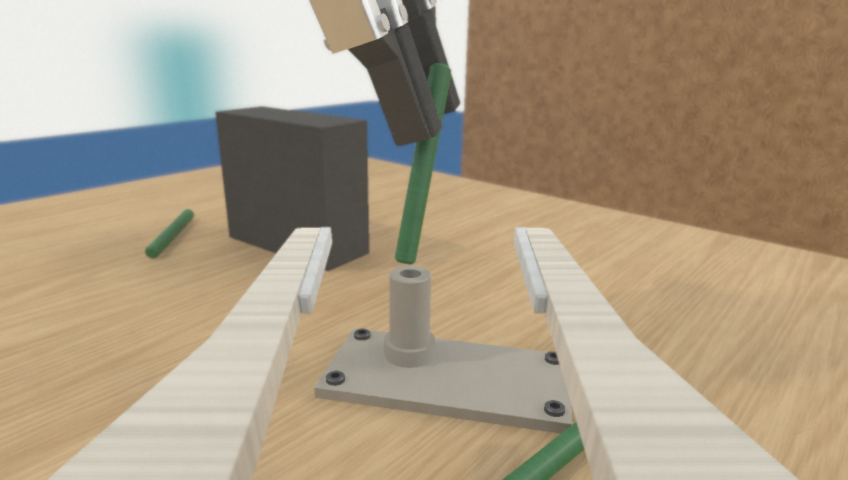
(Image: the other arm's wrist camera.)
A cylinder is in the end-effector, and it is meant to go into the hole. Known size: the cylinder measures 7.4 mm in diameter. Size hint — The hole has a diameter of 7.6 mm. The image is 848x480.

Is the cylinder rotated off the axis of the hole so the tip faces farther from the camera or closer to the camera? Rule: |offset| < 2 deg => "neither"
Closer
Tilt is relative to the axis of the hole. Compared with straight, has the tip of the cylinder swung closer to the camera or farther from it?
closer
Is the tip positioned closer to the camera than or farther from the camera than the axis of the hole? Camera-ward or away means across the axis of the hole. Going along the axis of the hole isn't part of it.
Closer
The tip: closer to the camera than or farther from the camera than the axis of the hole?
Closer
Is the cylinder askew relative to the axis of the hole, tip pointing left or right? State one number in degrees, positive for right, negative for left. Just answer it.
-10
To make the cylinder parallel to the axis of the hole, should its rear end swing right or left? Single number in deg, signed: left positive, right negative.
10
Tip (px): [404, 262]
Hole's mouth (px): [410, 273]
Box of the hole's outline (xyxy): [399, 269, 421, 277]
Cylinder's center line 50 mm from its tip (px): [431, 117]
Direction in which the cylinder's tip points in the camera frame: [-0.19, 0.98, 0.07]
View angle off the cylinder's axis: 84 deg
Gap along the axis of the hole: 5.1 mm
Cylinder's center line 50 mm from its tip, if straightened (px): [405, 114]
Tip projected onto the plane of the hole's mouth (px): [404, 276]
